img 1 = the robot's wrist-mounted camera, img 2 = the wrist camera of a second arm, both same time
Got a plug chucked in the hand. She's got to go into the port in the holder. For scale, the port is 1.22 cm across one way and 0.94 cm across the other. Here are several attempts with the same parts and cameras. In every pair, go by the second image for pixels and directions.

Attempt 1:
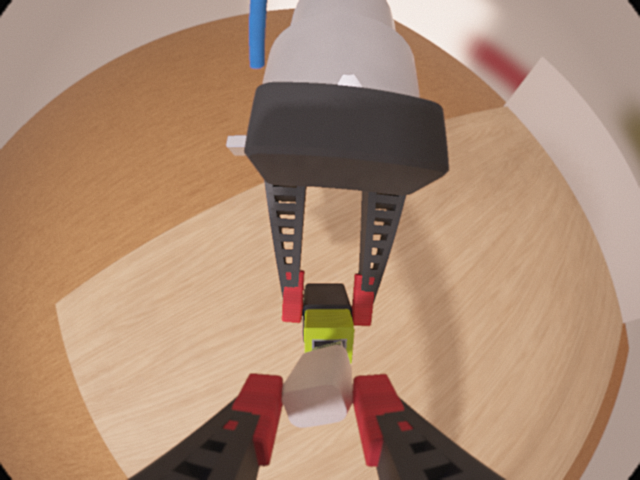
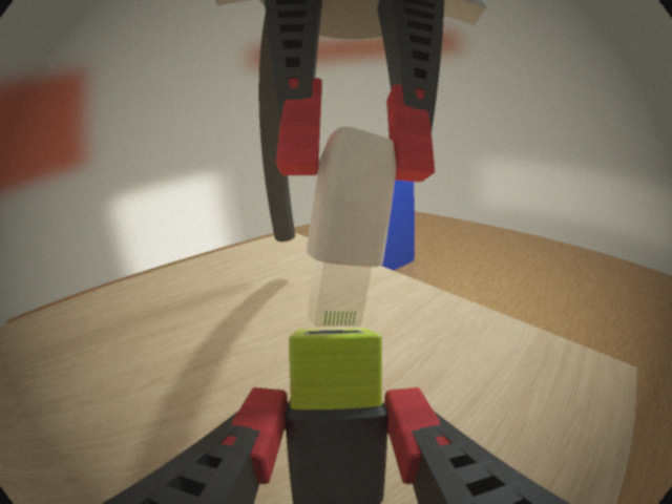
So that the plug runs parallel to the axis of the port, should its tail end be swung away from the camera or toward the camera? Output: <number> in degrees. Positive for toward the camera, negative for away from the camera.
-19
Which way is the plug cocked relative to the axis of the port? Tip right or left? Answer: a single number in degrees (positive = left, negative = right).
+9
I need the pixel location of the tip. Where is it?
(333, 321)
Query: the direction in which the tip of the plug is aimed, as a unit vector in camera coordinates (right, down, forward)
[-0.14, 0.98, 0.11]
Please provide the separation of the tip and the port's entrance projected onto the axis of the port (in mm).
3

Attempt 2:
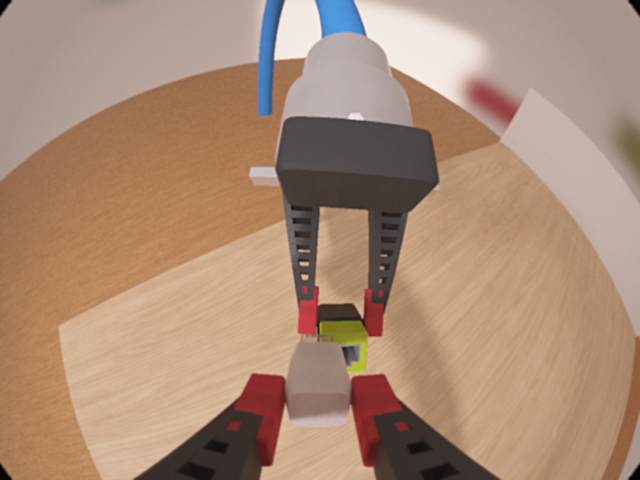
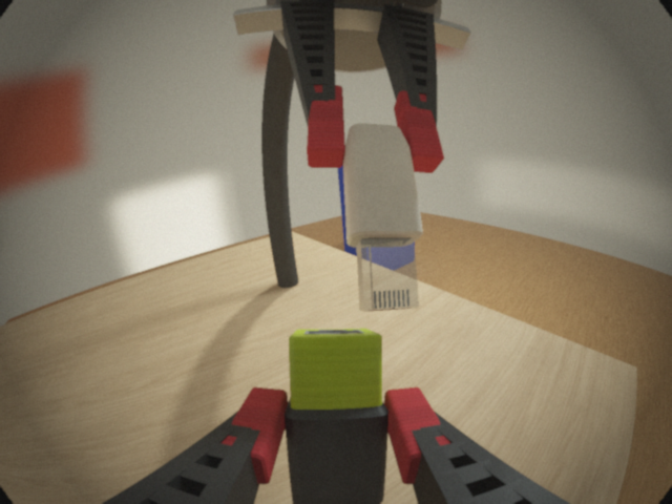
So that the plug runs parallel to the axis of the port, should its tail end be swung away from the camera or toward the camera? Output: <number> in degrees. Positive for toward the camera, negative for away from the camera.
-1
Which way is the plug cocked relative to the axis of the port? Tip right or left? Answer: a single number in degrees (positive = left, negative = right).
-1
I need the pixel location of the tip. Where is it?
(388, 309)
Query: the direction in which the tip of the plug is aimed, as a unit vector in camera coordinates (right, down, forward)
[0.03, 0.98, -0.20]
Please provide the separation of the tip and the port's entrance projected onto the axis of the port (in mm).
5

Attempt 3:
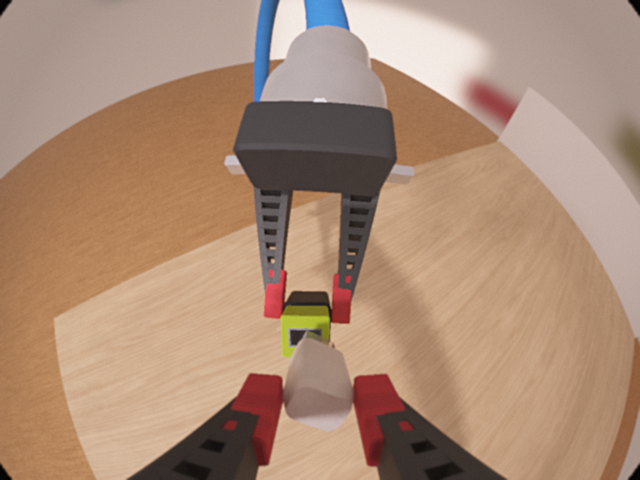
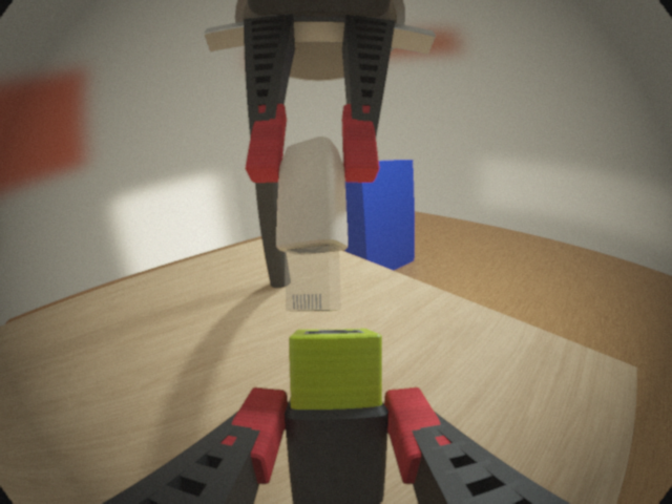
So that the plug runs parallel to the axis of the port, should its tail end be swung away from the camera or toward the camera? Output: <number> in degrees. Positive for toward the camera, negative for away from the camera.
-2
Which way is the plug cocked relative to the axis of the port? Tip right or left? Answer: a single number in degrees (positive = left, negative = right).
-1
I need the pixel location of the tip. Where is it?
(313, 310)
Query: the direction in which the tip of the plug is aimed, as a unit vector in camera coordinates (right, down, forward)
[0.03, 0.98, -0.19]
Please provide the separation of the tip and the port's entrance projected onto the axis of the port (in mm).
5

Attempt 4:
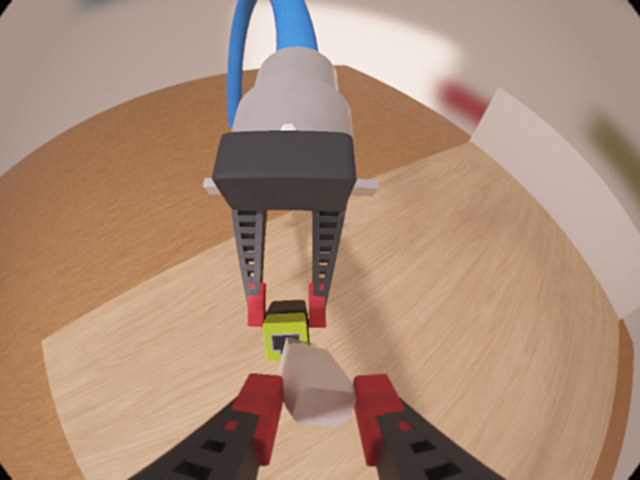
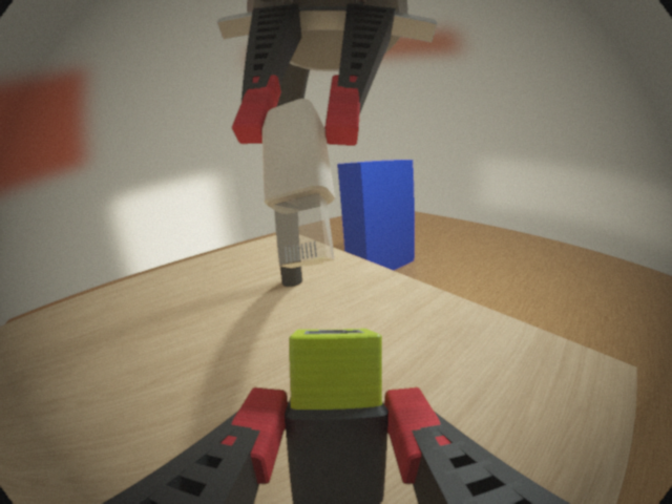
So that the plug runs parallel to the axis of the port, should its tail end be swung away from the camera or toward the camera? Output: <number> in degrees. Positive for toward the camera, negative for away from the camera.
-2
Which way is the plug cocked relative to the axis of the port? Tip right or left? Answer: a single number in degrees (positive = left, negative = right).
-7
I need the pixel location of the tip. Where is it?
(307, 263)
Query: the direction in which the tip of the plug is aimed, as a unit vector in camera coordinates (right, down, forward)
[0.13, 0.98, -0.17]
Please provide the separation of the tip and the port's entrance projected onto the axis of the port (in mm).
16

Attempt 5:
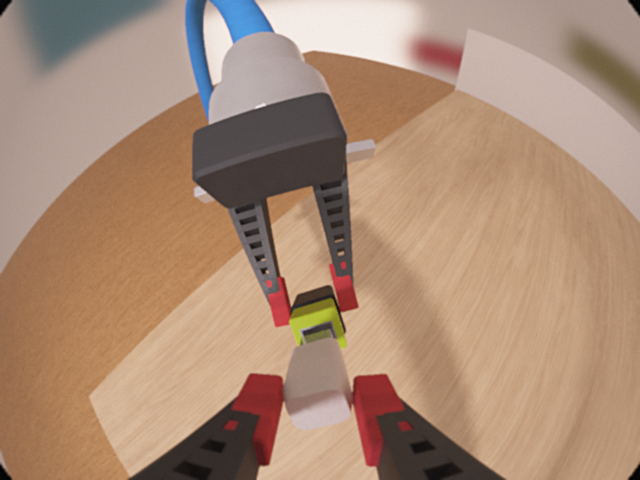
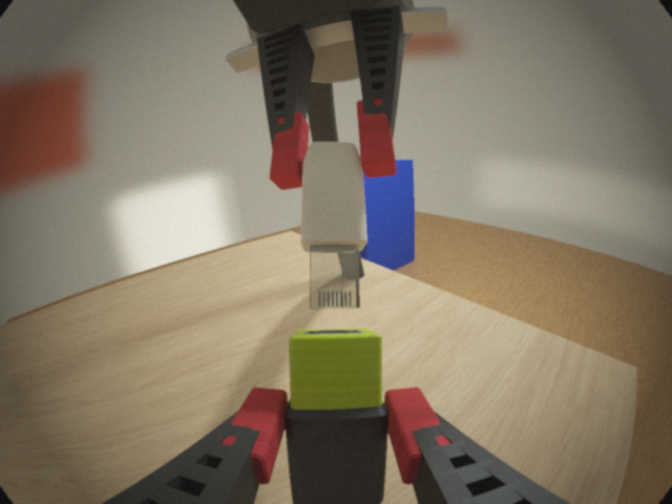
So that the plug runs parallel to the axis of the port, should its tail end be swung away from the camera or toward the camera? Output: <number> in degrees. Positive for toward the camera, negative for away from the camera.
0
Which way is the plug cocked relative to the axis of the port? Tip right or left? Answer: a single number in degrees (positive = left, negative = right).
0
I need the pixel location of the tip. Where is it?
(334, 308)
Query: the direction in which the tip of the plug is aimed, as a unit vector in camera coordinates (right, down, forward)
[0.02, 0.98, -0.22]
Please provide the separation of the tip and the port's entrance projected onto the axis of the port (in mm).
6

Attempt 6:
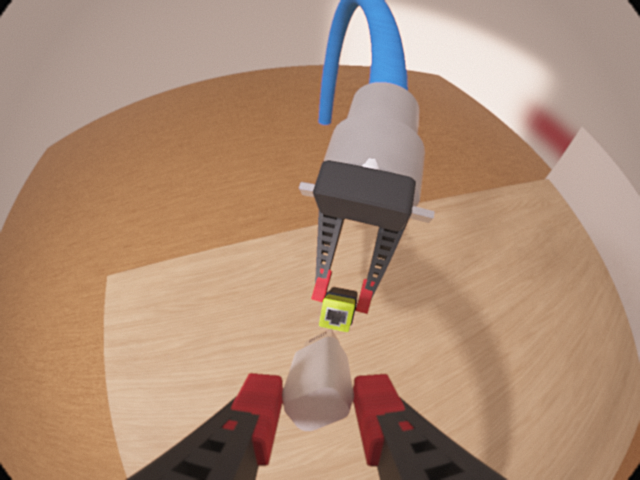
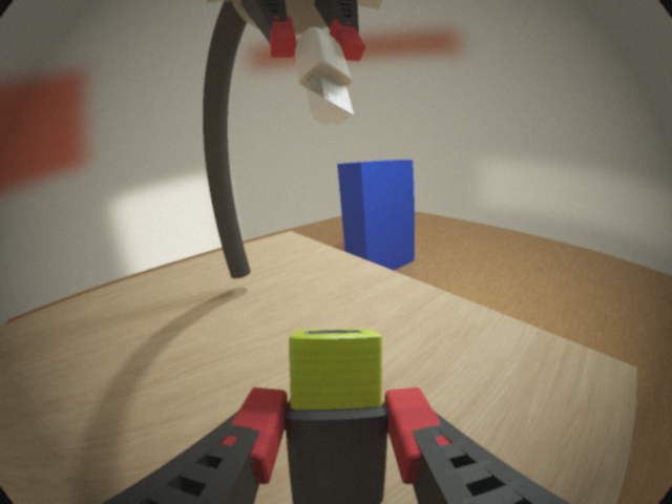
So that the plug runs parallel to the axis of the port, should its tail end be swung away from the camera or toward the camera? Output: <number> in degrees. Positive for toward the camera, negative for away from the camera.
-1
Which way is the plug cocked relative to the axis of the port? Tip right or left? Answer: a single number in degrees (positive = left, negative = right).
-8
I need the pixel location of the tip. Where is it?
(332, 113)
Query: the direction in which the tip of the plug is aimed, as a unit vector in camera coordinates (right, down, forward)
[0.15, 0.97, -0.20]
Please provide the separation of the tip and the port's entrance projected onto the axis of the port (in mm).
60
